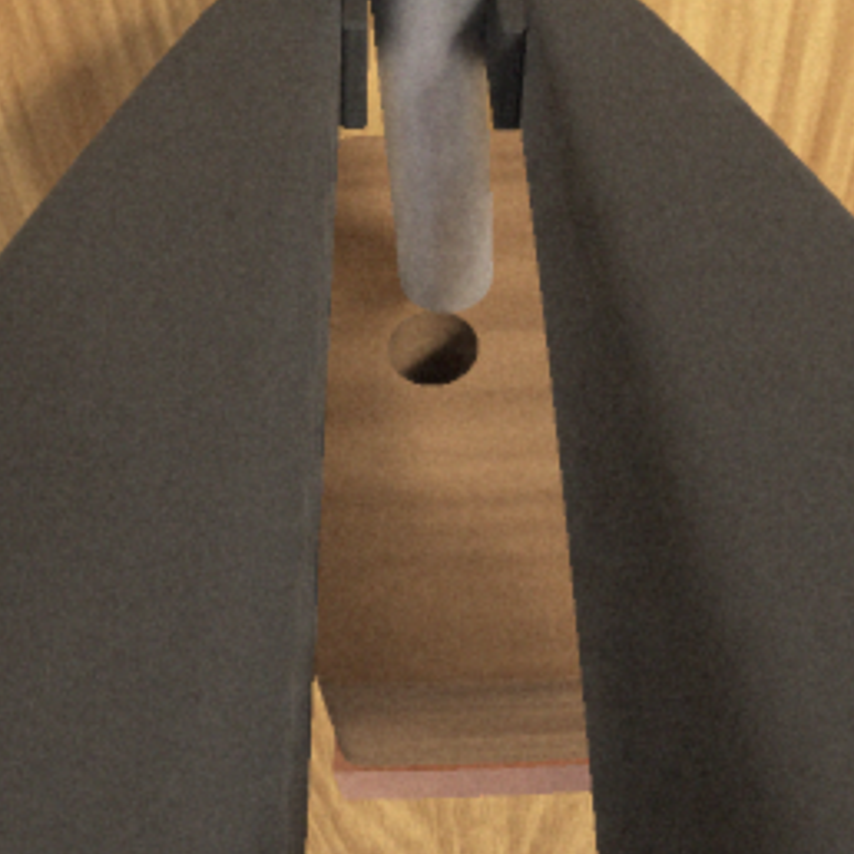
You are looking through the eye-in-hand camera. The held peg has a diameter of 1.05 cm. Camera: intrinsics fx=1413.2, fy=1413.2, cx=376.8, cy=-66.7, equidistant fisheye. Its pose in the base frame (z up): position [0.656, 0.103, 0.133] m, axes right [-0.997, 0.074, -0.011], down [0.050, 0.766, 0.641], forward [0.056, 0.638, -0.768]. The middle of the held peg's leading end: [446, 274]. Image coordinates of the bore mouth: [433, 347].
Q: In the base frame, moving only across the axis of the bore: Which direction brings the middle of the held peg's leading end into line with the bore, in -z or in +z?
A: +z
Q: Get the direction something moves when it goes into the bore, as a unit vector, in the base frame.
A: [0.00, 1.00, 0.00]
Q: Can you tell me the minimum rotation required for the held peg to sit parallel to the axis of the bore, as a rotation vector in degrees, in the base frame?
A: [0, 0, 0]
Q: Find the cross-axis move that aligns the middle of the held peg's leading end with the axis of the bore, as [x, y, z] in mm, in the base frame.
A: [2.0, 0.0, 2.7]
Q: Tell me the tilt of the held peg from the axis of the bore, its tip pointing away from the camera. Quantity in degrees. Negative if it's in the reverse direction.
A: 0
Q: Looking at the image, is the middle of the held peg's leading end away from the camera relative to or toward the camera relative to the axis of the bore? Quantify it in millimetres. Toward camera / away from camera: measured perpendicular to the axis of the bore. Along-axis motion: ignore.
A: away, 2.6 mm
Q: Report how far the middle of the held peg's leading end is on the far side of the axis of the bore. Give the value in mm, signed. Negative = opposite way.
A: 2.6
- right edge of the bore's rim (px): [478, 344]
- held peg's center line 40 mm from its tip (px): [429, 19]
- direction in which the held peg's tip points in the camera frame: [0.07, 0.76, 0.64]
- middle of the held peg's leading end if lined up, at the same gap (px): [428, 295]
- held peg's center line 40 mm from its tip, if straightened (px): [429, 19]
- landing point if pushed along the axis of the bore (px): [449, 328]
